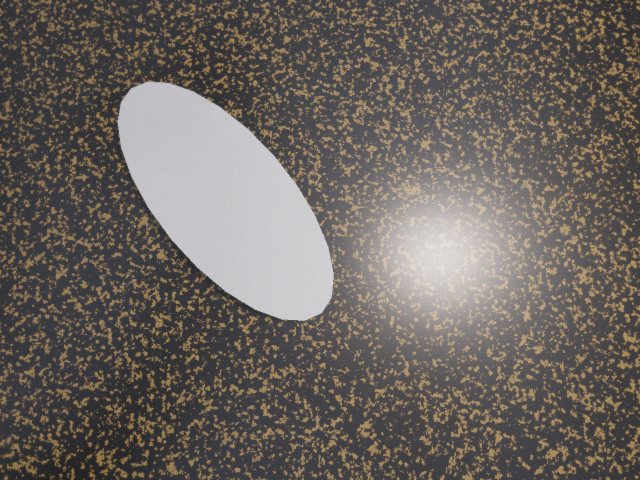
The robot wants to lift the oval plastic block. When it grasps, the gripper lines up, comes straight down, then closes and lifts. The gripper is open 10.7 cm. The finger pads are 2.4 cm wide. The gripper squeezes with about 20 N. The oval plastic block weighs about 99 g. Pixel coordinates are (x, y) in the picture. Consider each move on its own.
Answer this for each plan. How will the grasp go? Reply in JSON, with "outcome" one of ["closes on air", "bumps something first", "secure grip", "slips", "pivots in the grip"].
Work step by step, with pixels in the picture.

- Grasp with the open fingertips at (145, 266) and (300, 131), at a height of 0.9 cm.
Way in: clear.
The fingers overlap it by 0.5 cm from their tips.
Width at the pads: 6.6 cm
Once gripped, the pads press on it head-on.
Weight: about 99 g
Center of mass: (226, 199), 0.1 cm horizontally from the middle of where it's gripped
The pads can hold that.
Answer: {"outcome": "secure grip"}

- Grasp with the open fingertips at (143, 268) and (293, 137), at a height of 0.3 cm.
Way in: clear.
The fingers overlap it by 1.0 cm from their tips.
Width at the pads: 6.7 cm
Once gripped, the pads press on it head-on.
Weight: about 99 g
Center of mass: (226, 199), 0.3 cm horizontally from the middle of where it's gripped
The pads can hold that.
Answer: {"outcome": "secure grip"}
